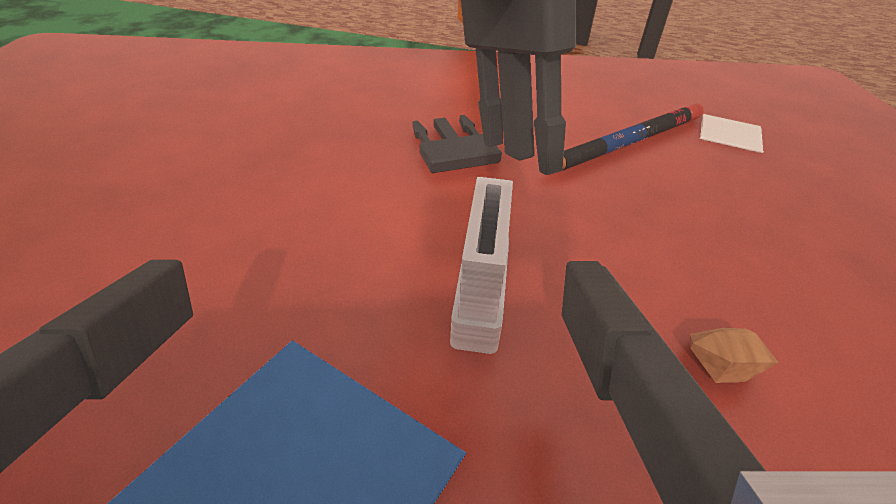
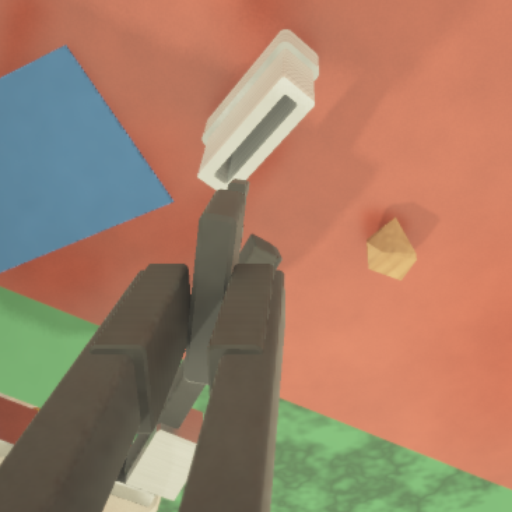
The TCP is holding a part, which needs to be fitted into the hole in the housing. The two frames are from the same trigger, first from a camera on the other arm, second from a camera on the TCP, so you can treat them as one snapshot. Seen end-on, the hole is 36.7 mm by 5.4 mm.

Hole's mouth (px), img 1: [490, 216]
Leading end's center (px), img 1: [519, 156]
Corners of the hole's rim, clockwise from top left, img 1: [486, 183], [501, 185], [493, 255], [475, 252]
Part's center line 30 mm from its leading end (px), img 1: [512, 29]
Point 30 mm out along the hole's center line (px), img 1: [500, 132]
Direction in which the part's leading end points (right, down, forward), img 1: [0.12, 0.86, 0.49]
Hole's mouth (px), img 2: [253, 141]
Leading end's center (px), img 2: [234, 234]
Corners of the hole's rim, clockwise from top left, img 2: [284, 93], [298, 104], [226, 184], [212, 175]
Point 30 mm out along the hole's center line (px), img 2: [247, 190]
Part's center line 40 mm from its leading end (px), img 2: [212, 292]
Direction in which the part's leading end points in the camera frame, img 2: [0.00, -0.36, 0.93]
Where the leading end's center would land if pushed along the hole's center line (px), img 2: [242, 180]
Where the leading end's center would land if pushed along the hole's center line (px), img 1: [505, 245]
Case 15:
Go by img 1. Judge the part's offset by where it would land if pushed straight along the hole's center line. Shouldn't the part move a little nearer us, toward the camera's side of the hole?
No
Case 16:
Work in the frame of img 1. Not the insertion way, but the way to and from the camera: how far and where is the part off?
13.2 mm too close to the camera
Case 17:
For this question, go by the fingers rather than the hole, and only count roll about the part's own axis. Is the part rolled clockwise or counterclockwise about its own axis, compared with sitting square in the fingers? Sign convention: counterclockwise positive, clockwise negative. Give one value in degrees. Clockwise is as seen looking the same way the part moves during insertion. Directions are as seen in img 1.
-9.1
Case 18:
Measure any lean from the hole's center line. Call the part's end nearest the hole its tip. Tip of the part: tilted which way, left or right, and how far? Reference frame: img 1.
11.5° to the right
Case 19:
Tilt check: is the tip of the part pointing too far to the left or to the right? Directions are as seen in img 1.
right
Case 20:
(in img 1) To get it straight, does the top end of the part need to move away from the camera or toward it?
Toward
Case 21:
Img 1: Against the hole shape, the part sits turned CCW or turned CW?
CCW
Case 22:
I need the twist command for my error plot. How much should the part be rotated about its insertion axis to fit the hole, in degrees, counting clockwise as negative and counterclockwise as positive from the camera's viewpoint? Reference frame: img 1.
-31.8°
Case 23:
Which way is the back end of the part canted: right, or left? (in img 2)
It's canted left.
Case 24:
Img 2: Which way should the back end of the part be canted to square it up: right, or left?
It should be canted right.
